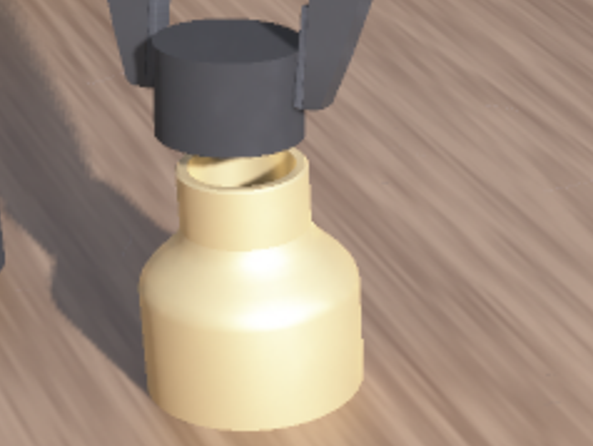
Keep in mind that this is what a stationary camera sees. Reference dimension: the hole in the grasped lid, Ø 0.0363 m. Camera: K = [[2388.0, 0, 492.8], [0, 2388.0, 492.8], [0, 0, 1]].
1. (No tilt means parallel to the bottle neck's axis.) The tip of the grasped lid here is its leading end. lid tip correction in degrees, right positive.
3
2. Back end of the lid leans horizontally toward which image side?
Right
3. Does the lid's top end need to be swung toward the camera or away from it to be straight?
The top end needs to be swung toward the camera.
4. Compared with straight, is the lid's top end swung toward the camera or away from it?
The top end is swung away from the camera.
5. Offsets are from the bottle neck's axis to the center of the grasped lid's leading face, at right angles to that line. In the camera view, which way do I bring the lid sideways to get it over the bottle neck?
To the right
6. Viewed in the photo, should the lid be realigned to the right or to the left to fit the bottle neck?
Right
